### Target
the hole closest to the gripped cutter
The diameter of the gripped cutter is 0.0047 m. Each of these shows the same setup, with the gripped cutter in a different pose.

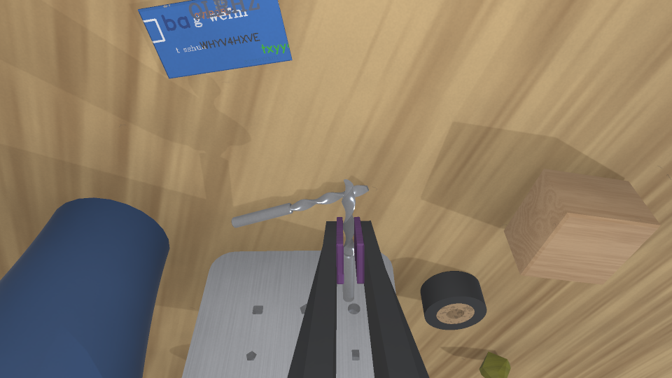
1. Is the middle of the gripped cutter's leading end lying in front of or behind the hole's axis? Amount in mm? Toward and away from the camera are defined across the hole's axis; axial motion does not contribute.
1.6 mm behind
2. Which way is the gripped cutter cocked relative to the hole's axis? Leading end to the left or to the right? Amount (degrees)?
0°
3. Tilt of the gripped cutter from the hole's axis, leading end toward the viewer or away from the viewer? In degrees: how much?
3° toward
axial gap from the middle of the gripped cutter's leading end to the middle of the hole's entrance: 5.3 mm

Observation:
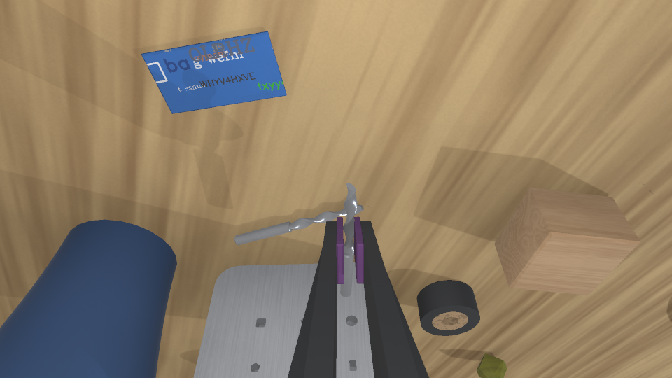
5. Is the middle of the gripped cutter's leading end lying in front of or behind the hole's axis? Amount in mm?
2.3 mm behind
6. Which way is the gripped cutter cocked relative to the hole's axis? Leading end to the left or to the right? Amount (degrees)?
3° left
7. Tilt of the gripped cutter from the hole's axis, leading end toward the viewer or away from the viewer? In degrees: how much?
0°
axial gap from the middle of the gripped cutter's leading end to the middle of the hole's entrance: 18.4 mm

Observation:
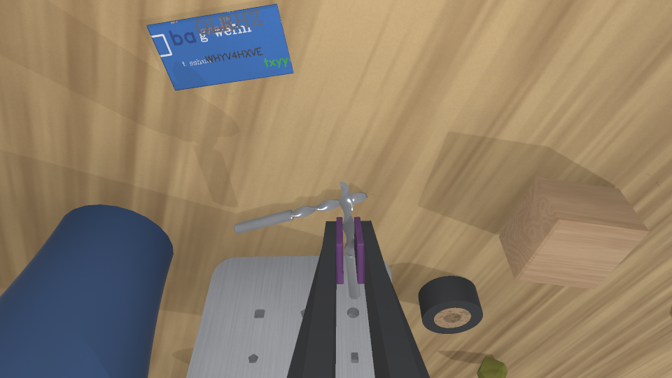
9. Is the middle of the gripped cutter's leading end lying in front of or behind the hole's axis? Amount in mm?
1.3 mm behind
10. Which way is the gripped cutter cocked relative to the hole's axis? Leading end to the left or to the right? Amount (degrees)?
4° right
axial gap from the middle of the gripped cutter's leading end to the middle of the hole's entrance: 11.0 mm

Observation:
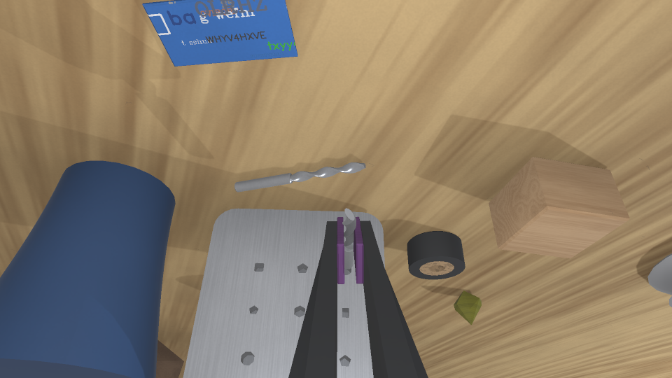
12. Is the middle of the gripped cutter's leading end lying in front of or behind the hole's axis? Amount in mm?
3.2 mm in front
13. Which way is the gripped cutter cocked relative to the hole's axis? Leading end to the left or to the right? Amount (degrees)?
1° right
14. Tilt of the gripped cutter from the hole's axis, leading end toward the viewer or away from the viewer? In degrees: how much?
10° away
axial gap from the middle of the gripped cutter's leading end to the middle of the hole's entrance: 12.9 mm

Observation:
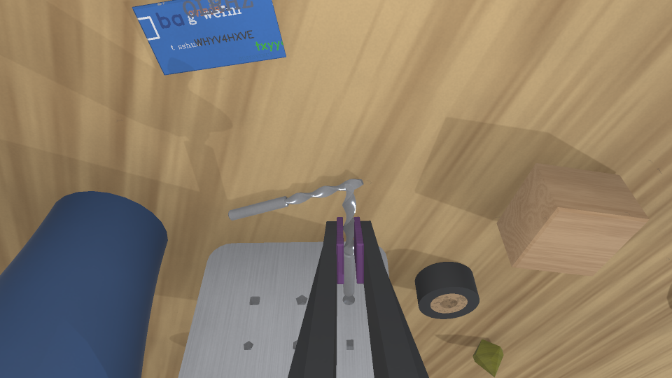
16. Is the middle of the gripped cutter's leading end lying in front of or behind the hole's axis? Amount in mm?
0.0 mm
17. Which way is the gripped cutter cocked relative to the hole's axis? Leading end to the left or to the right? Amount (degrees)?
0°
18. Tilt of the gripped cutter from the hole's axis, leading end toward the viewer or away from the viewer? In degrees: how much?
0°
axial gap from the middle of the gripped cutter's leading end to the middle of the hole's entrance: 5.8 mm
